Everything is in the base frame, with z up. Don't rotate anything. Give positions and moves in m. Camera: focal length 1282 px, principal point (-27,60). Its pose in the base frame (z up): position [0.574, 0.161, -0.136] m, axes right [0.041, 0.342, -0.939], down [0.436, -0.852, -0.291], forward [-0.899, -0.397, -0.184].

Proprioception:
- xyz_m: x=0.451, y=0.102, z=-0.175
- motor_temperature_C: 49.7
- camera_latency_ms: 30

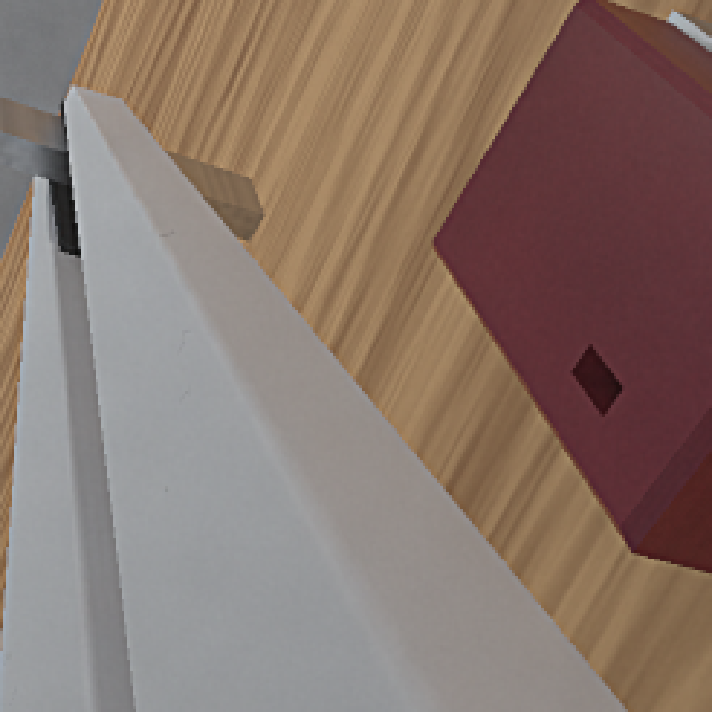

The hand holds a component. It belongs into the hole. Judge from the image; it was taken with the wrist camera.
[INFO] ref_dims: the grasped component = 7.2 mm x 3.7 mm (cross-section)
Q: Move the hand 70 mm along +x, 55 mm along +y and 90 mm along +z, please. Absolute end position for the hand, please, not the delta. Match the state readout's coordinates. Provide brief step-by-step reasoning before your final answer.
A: Now at x=0.451, y=0.102, z=-0.175
Move by x=0.070, y=0.055, z=0.090
x: 0.451 + 0.070 = 0.521
y: 0.102 + 0.055 = 0.157
z: -0.175 + 0.090 = -0.085
Answer: x=0.521, y=0.157, z=-0.085
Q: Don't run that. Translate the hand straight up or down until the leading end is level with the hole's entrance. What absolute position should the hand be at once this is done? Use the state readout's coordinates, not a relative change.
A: x=0.451, y=0.102, z=-0.223
